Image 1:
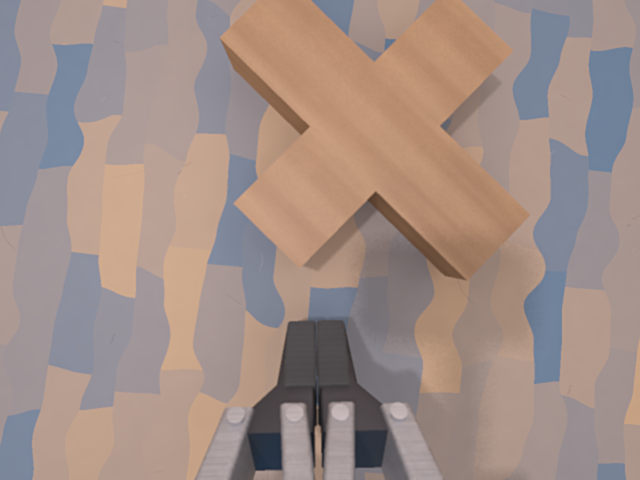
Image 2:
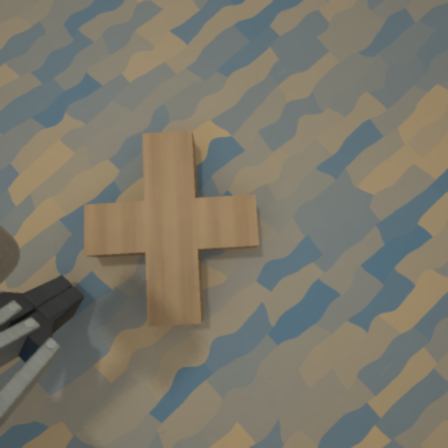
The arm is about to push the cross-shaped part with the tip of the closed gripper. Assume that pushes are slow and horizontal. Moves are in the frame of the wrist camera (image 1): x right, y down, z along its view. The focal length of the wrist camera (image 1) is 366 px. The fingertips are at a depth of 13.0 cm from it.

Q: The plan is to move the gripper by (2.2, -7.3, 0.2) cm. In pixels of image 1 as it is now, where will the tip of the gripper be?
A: (378, 137)

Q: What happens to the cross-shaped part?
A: It slides along with almost no turn.
